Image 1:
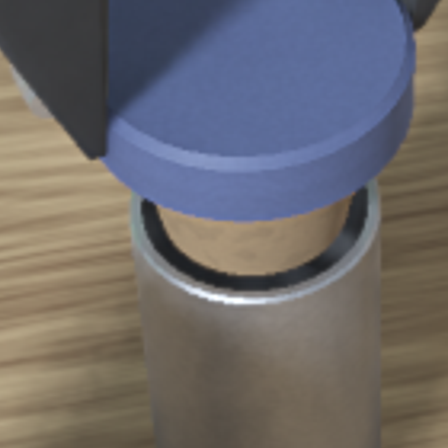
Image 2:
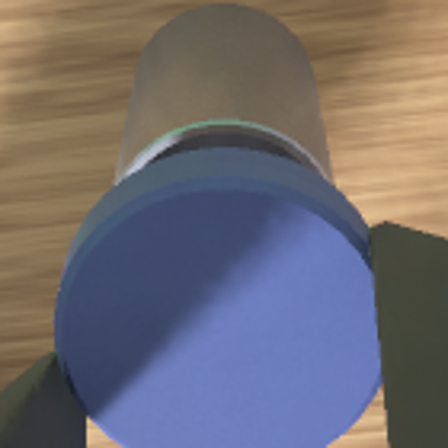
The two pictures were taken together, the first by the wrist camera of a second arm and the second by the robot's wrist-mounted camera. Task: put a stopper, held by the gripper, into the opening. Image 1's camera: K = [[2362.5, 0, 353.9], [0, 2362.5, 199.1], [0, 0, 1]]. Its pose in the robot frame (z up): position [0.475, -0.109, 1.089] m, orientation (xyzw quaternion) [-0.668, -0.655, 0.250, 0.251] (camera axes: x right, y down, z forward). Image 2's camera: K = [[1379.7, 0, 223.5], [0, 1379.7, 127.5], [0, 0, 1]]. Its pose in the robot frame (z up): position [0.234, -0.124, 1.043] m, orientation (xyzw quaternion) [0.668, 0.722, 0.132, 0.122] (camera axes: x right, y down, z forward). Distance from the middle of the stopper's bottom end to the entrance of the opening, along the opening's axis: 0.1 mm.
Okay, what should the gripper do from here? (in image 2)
It's lined up and straight, so push it straight in.
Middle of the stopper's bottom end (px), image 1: [254, 202]
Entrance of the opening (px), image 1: [255, 203]
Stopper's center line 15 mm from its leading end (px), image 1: [249, 108]
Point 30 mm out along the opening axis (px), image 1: [244, 6]
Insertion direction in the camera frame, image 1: [0.01, 0.66, 0.75]
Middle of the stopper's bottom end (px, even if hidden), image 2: [224, 231]
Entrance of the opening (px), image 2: [224, 230]
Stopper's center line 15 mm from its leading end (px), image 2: [224, 290]
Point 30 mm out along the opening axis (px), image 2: [224, 360]
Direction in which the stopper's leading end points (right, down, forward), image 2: [0.00, -0.35, 0.94]
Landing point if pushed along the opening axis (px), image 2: [224, 231]
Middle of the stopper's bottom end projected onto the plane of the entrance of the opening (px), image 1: [254, 203]
